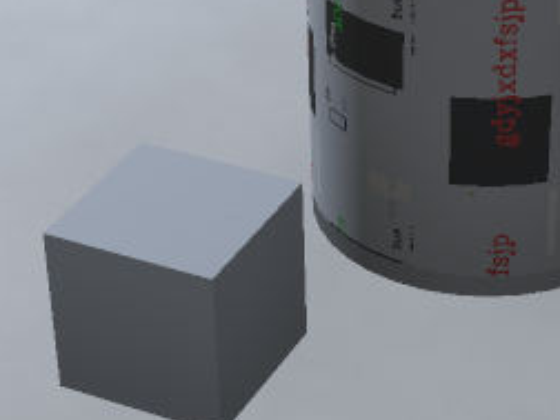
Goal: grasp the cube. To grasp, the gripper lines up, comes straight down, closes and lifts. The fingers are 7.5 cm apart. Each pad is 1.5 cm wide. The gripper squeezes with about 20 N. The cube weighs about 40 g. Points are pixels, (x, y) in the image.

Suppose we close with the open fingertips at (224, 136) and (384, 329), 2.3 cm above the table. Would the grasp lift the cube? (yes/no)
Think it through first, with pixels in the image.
Way in: clear.
The fingers overlap it by 1.2 cm from their tips.
They only catch its edge, so the first finger pushes it aside.
Answer: no
